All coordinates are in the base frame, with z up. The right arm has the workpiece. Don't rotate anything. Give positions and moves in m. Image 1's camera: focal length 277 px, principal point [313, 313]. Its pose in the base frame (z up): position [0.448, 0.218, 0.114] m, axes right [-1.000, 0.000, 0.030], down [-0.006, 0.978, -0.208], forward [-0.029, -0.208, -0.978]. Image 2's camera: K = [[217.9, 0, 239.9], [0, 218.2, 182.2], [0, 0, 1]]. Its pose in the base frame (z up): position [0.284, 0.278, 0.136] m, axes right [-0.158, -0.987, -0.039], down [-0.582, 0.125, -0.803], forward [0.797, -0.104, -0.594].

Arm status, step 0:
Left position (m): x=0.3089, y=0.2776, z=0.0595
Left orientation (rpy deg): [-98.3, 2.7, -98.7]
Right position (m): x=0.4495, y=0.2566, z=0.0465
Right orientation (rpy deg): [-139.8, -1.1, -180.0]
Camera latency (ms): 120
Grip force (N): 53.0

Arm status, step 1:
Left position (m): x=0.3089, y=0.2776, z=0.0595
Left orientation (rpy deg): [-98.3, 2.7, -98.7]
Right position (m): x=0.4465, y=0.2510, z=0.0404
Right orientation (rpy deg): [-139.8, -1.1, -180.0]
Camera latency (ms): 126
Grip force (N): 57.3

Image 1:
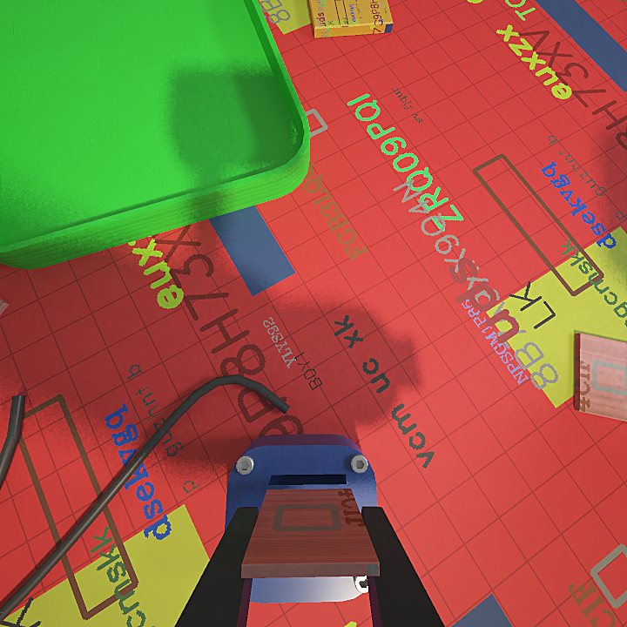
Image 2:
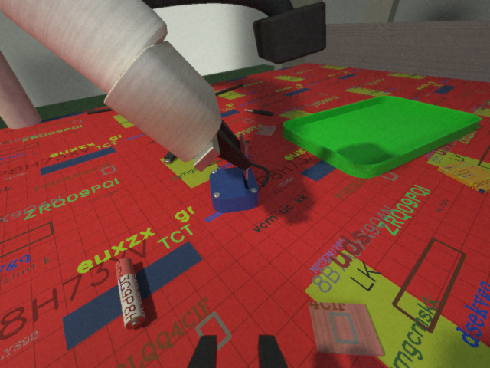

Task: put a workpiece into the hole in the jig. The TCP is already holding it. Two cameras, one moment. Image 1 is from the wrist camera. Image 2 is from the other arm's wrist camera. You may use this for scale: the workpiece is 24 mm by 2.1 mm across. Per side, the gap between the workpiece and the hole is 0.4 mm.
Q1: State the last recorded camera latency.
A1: 126 ms
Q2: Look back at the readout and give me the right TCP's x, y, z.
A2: x=0.4465, y=0.2510, z=0.0404
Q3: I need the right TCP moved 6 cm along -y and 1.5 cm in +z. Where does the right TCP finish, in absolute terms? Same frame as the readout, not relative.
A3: x=0.4465, y=0.1910, z=0.0554
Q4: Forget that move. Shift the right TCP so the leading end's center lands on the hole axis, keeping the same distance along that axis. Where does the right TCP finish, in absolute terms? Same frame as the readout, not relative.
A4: x=0.4469, y=0.2509, z=0.0404
